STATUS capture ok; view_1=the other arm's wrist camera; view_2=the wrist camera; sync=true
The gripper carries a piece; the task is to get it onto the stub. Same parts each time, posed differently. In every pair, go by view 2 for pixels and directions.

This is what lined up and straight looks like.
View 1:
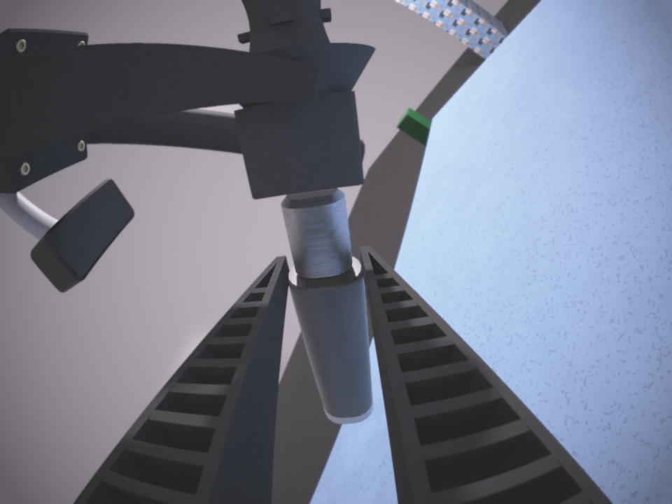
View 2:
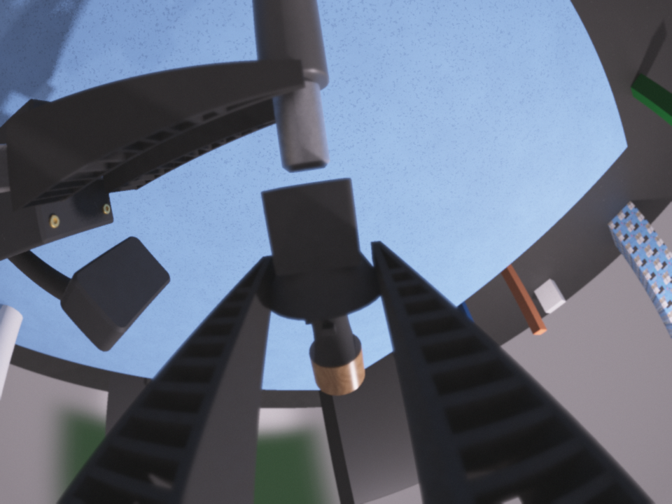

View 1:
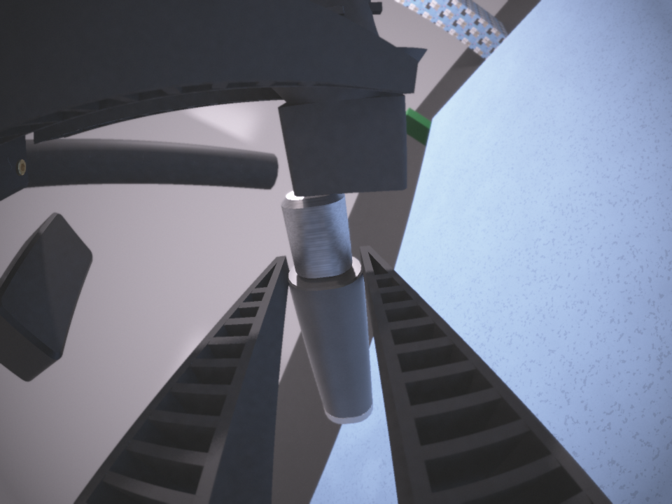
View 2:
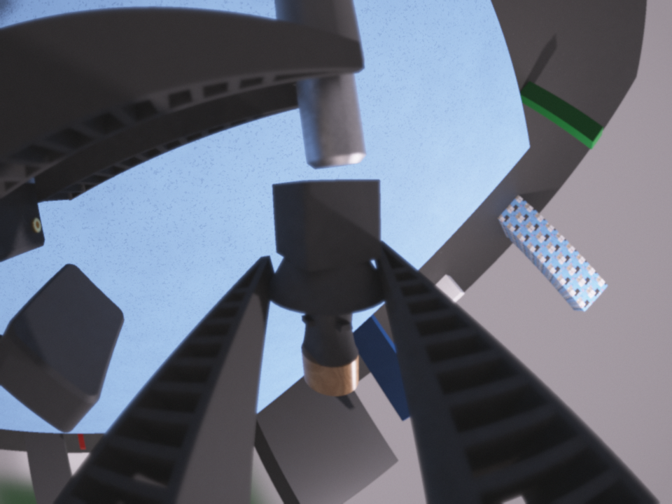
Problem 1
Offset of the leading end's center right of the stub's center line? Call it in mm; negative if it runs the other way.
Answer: -5

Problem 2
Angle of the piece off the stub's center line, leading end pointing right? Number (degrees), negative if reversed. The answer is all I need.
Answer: +6

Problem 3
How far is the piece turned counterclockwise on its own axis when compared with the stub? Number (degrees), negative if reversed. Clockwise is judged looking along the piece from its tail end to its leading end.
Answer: -6

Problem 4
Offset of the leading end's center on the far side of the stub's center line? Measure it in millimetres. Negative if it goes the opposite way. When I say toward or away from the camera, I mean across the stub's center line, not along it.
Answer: +11

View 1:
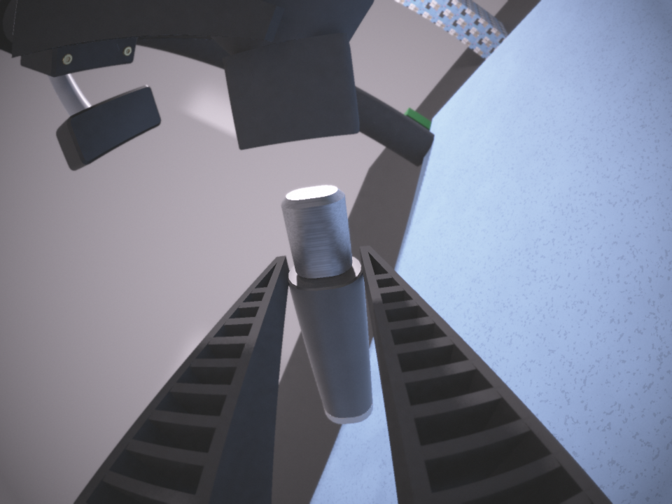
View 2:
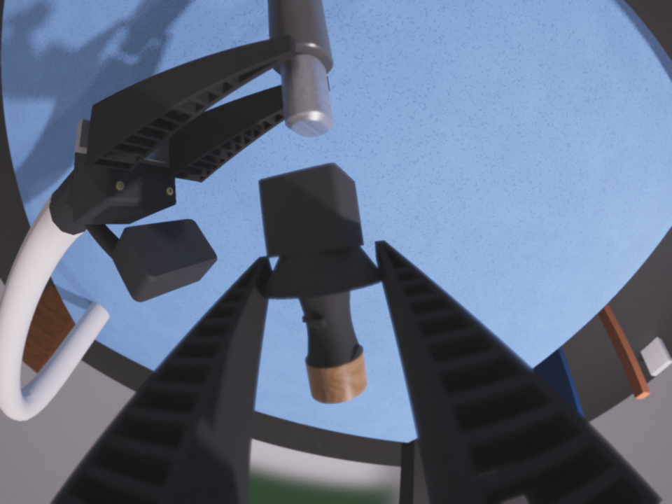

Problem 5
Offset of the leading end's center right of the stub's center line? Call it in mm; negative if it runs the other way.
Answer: -2

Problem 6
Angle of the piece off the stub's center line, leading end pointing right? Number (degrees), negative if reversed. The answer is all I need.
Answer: 0

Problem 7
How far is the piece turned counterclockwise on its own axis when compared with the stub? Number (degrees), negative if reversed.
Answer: -6

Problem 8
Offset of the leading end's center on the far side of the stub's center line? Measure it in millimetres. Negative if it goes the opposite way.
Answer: +2

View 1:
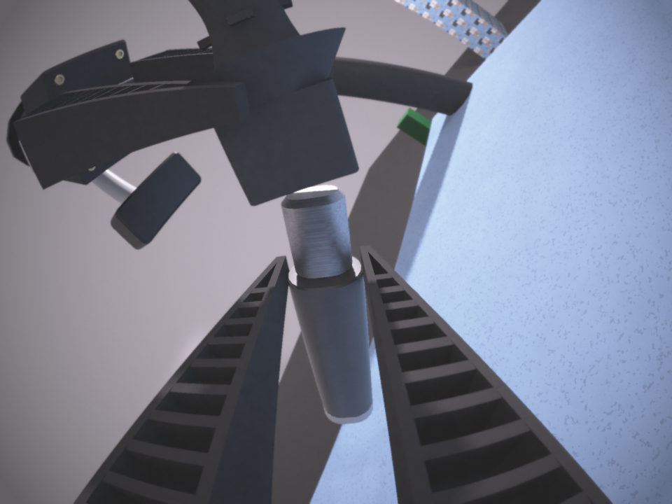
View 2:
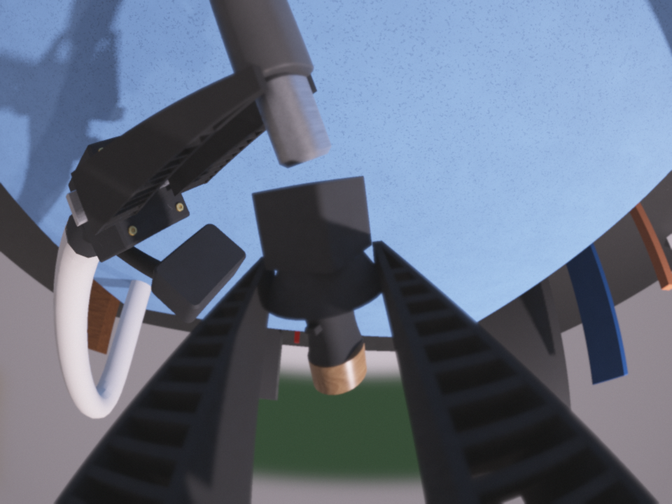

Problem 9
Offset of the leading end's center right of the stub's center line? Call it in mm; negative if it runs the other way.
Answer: -2

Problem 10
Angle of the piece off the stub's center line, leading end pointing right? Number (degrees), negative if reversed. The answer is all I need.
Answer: +12

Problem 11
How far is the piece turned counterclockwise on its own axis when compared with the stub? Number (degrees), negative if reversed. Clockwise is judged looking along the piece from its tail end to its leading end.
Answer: +3

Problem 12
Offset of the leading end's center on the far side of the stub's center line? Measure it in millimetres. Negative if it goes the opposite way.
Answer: -1
